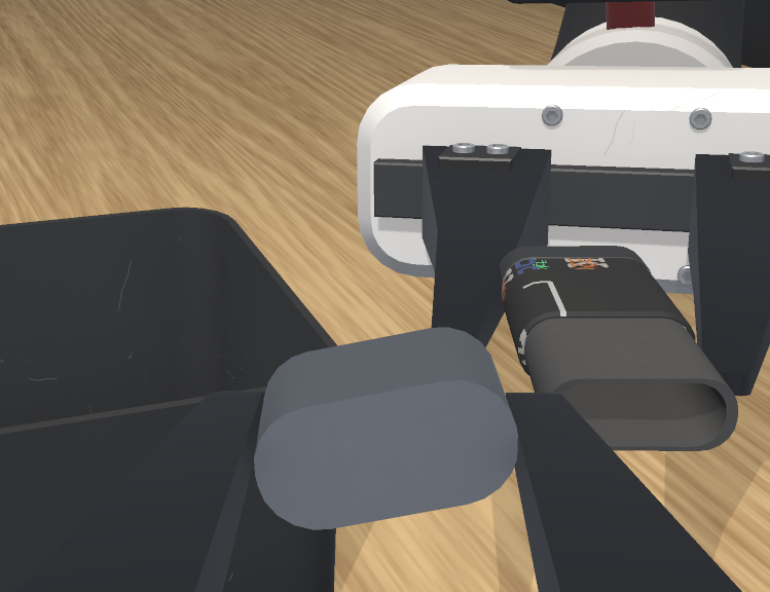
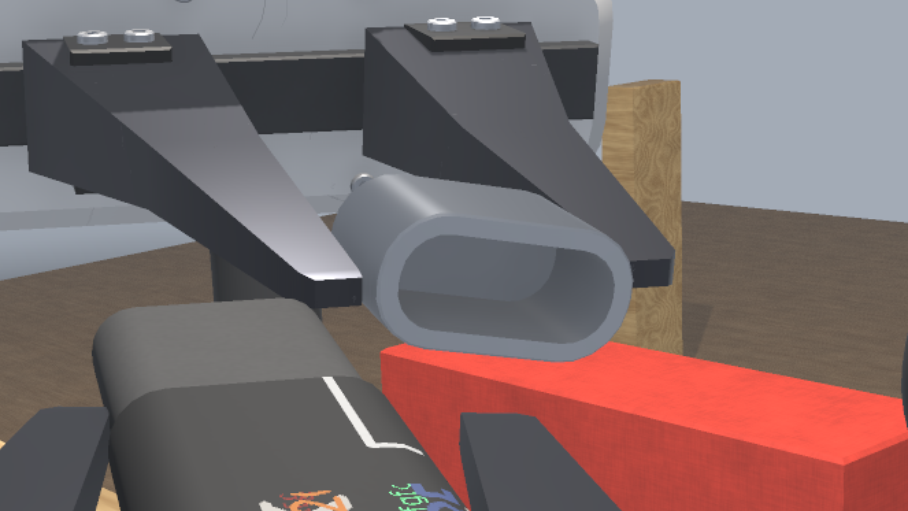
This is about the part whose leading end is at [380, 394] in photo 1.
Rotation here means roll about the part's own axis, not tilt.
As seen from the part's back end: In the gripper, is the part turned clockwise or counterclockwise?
Counterclockwise

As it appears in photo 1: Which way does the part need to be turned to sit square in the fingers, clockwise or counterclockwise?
Clockwise

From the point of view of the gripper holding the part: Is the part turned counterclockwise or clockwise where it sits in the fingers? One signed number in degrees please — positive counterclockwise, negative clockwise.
11
